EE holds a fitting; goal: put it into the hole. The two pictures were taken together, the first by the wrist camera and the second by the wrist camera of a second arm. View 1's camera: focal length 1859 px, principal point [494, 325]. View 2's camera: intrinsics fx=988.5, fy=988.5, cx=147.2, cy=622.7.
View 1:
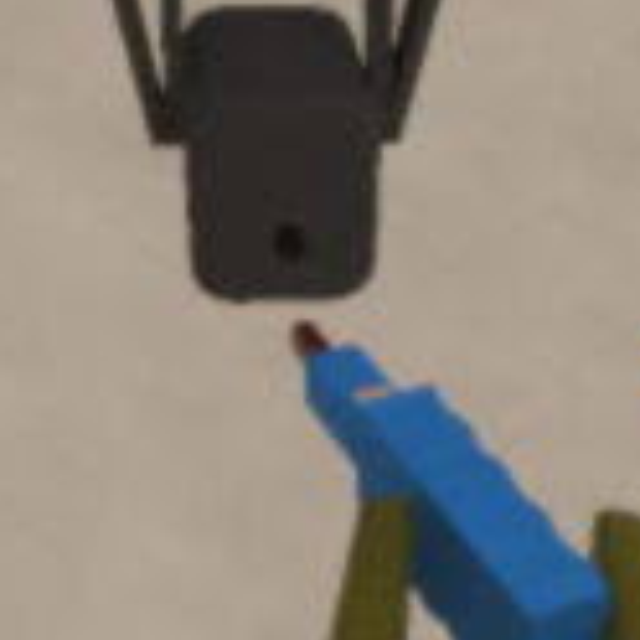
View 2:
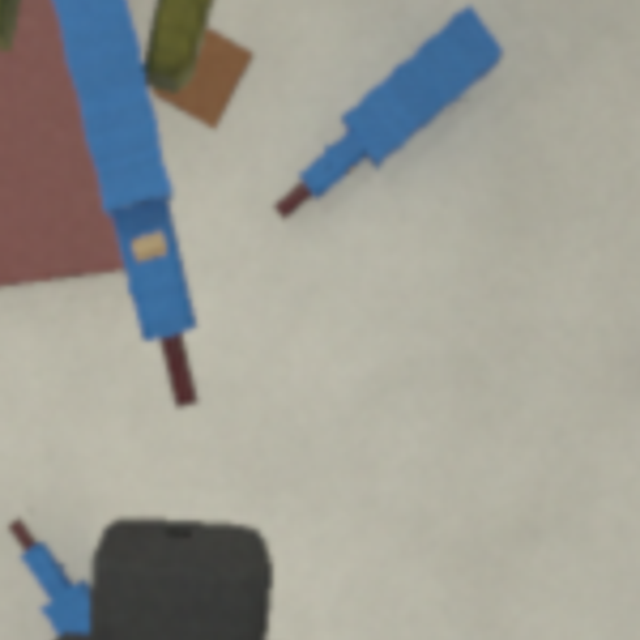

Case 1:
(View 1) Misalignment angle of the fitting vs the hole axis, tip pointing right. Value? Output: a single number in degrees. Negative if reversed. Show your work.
Tip at [302, 337]
30 mm back along its center line: [437, 504]
If it were straight, that would be at [333, 527]
The difference has a component of 107.3 px right
At about 12.09 px/mm, that's 107.3 / 12.09 = 8.9 mm
Its back end leans asin(8.9 / 30) = 17° that way, so its tip points left
Answer: -17
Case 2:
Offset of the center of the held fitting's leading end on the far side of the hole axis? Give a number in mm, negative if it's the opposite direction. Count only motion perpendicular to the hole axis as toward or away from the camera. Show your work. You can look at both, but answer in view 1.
View 1: tip at [302, 337], hole at [290, 243]
View 2: tip at [186, 404], hole at [179, 532]
Let g be the gap along the axis, d the offset away from view 1's camera, and s the offset to the right in view 1
s ≈ -0.3 mm
In view 1 it looks 9.0 mm out along the axis: 0.49 g + 0.87 d = 9.0
In view 2 it looks 14.5 mm out along the axis: 0.97 g + 0.22 d - 0.03 s = 14.5
Solving: g = 14.4 mm, d = 2.2 mm
Answer: 2.2
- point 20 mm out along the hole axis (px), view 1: [307, 347]
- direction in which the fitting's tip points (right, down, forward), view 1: [-0.45, -0.46, 0.76]
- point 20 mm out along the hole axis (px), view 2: [190, 353]
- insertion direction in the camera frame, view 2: [-0.05, 0.95, 0.32]
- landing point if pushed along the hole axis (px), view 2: [179, 527]
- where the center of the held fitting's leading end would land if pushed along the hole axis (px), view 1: [290, 264]
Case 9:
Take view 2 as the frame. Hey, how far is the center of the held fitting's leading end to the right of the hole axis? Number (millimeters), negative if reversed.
-0.1
